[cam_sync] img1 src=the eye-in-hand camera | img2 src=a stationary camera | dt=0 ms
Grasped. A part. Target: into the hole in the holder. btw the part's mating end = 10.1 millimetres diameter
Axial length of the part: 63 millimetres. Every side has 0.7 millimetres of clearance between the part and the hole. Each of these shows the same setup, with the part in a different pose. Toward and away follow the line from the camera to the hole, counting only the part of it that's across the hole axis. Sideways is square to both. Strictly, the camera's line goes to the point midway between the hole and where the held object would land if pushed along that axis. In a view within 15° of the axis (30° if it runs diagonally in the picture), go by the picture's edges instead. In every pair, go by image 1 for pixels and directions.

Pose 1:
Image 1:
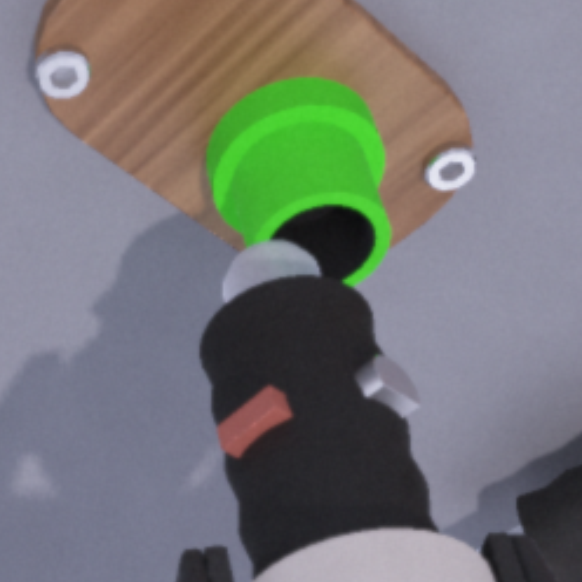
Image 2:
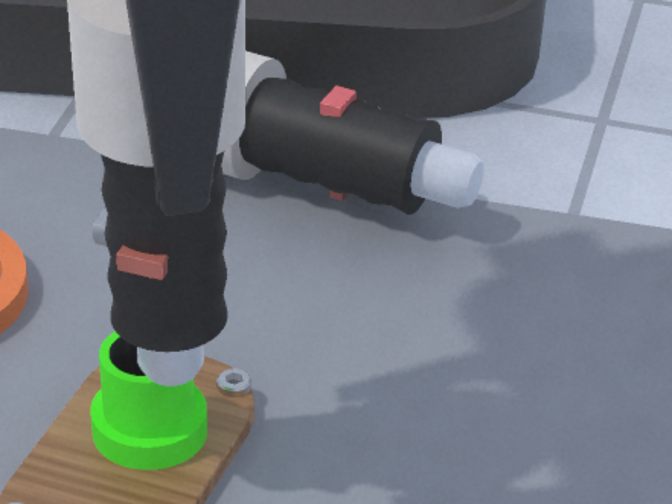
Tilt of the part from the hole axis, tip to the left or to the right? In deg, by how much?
0°

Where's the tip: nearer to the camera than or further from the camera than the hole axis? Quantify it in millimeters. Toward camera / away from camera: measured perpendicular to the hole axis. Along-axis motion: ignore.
0.6 mm further
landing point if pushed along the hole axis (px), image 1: (267, 269)
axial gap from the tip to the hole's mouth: 0.2 mm

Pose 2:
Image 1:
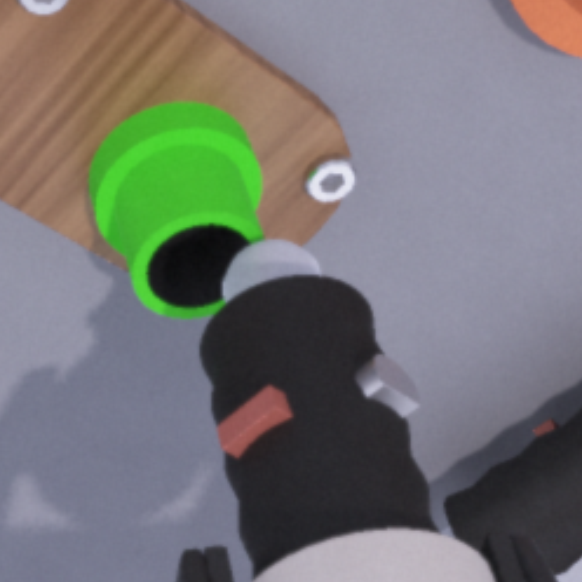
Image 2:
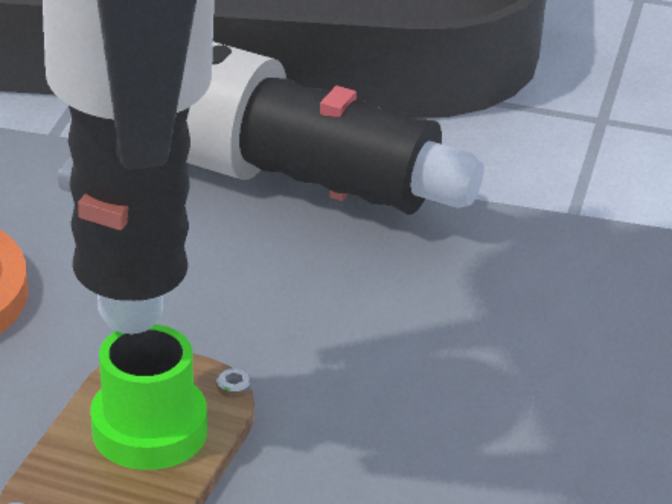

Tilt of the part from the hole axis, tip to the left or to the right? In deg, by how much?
3° right
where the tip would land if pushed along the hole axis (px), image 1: (262, 256)
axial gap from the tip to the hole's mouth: 2.1 mm

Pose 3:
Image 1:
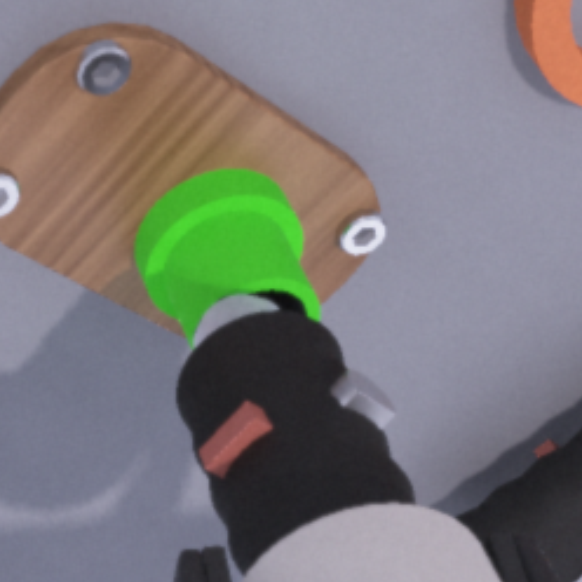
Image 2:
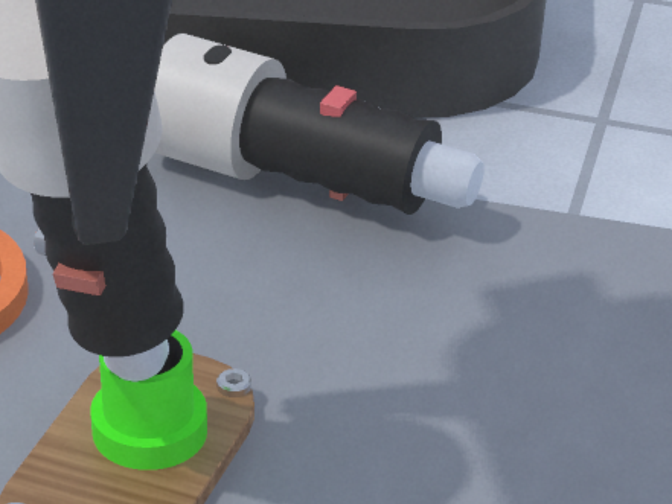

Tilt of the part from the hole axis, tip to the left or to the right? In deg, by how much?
0°

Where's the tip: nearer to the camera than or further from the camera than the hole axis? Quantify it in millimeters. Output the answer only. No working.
2.8 mm nearer
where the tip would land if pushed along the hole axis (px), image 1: (233, 321)
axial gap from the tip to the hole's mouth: 0.9 mm

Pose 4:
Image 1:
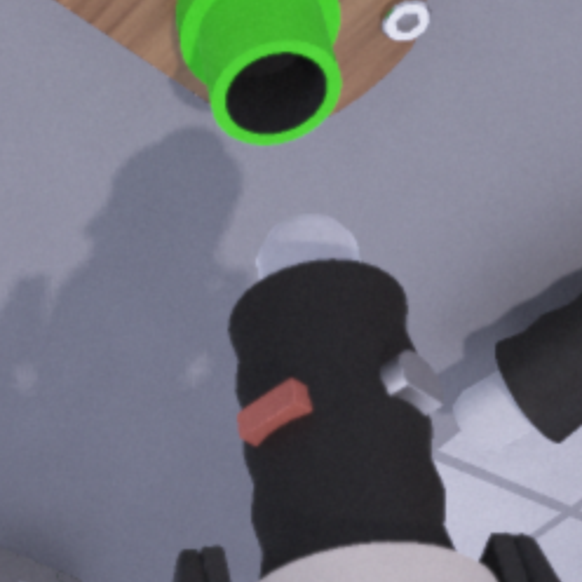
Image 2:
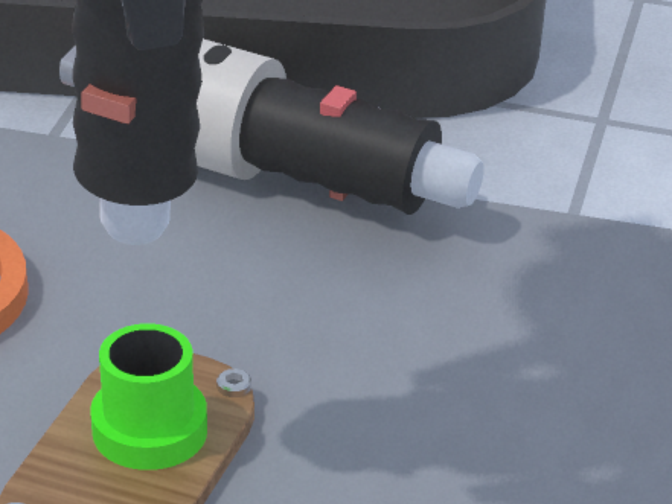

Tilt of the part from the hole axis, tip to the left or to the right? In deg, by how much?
3° right

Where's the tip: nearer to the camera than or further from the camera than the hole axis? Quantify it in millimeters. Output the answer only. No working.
1.2 mm nearer
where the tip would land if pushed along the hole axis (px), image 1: (267, 88)
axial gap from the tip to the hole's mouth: 24.3 mm

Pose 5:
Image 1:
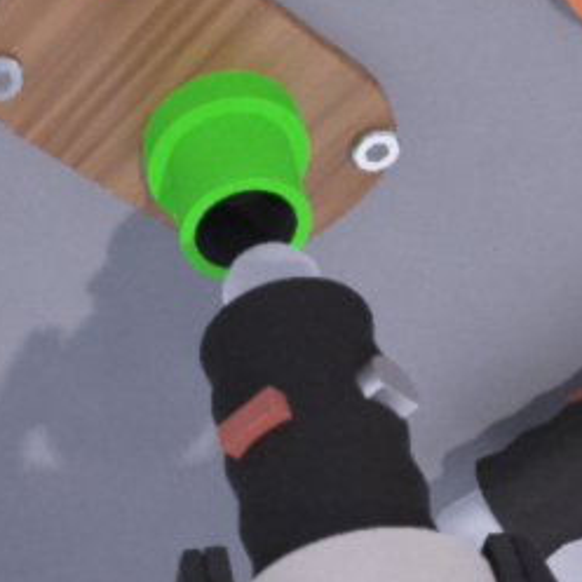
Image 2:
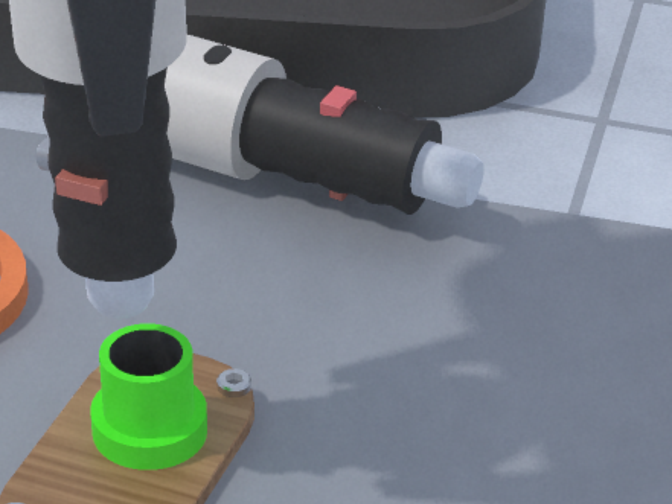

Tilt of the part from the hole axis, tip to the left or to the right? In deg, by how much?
0°

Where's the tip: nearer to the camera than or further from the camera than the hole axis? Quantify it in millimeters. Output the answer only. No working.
3.1 mm nearer
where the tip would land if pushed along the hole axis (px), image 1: (249, 207)
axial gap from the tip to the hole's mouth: 10.5 mm

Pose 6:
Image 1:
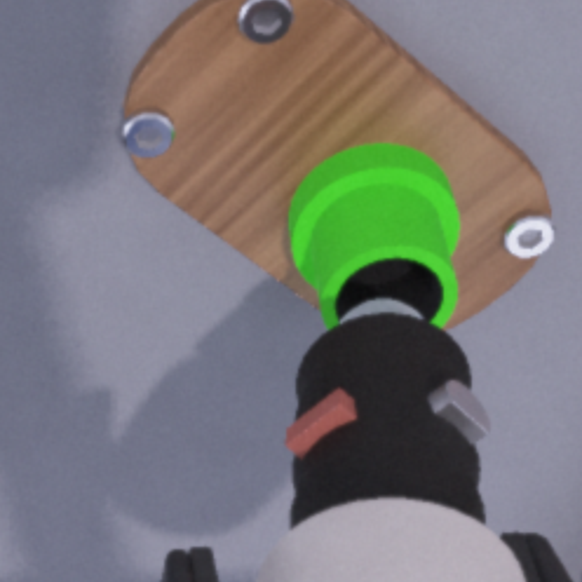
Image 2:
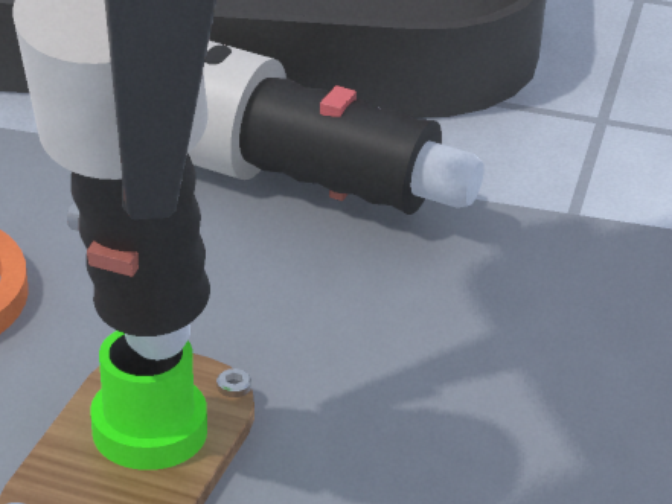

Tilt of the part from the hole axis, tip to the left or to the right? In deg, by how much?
5° right

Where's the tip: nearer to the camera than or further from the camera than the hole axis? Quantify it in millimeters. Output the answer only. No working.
1.7 mm further
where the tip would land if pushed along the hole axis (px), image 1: (378, 316)
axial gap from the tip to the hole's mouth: 2.7 mm
